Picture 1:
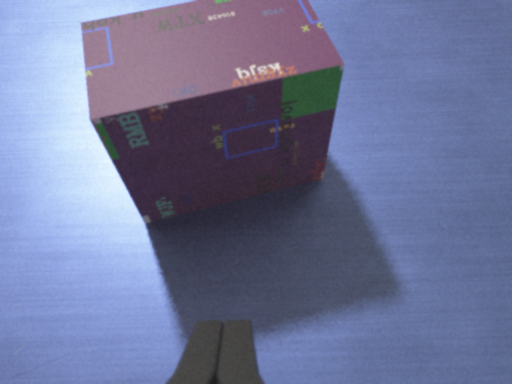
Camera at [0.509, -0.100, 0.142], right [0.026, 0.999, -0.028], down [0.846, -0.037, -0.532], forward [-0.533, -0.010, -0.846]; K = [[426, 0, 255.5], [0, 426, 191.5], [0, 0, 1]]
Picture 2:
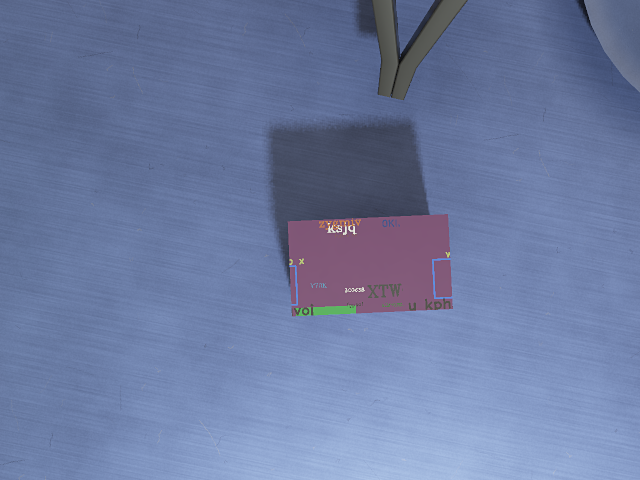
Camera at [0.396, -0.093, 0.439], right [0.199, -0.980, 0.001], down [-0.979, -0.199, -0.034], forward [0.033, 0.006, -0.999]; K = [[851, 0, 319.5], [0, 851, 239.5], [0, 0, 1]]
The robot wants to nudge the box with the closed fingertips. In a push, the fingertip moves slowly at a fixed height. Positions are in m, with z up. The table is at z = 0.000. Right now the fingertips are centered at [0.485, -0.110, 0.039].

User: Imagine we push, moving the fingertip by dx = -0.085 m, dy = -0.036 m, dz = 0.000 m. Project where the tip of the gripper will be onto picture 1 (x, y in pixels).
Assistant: [122, 88]

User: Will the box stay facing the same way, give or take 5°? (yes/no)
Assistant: no

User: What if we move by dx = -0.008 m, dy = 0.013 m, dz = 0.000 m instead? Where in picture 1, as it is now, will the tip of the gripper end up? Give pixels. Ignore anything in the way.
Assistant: [278, 306]
